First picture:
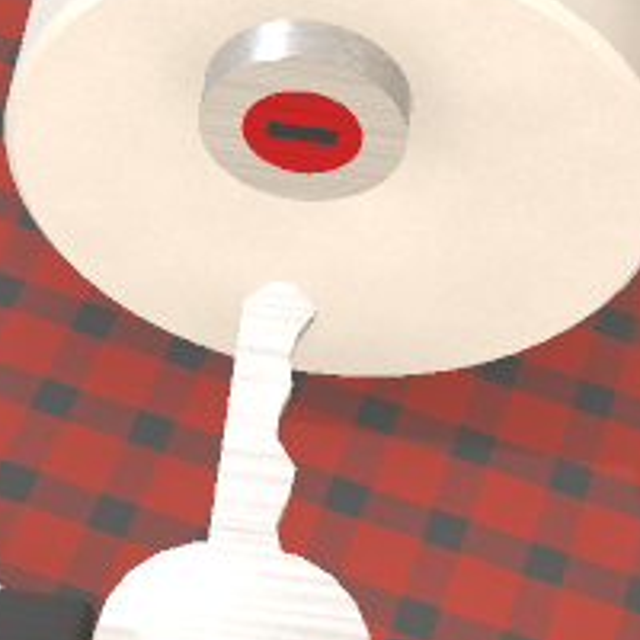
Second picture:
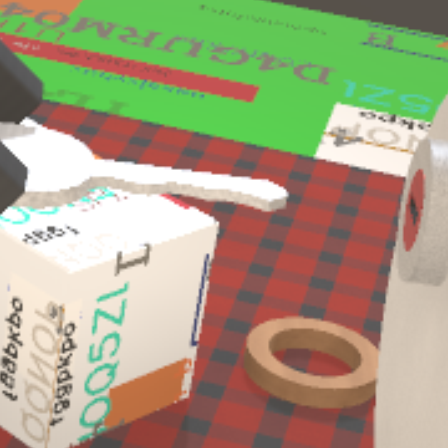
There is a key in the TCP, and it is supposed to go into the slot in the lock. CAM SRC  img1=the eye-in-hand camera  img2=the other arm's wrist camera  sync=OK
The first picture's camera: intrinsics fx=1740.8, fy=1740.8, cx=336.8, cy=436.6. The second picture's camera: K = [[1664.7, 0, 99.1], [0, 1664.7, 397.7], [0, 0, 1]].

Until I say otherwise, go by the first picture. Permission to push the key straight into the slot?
Not yet. Shift the key 0.8 mm nearer to the camera. Then slide it straight in.
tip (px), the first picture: (282, 287)
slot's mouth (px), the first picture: (302, 133)
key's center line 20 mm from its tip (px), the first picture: (261, 447)
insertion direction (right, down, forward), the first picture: [0.09, -0.85, 0.53]
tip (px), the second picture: (285, 198)
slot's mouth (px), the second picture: (413, 210)
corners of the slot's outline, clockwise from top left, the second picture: (412, 192), (418, 213), (415, 228), (409, 206)
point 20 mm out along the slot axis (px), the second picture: (293, 194)
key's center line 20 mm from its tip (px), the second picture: (164, 183)
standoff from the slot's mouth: 21.1 mm
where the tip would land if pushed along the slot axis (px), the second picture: (412, 214)
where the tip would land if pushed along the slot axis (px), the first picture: (303, 137)
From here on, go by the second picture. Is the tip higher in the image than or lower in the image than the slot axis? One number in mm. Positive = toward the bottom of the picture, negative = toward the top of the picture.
+0.8
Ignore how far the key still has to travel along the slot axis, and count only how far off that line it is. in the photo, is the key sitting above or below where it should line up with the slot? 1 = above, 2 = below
2
